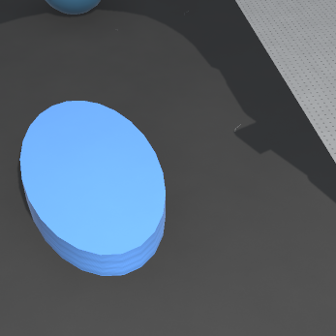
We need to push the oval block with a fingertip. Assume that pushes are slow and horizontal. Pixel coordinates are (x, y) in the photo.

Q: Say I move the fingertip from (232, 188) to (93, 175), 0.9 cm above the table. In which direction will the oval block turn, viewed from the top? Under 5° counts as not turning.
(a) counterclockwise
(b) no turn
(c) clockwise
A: b
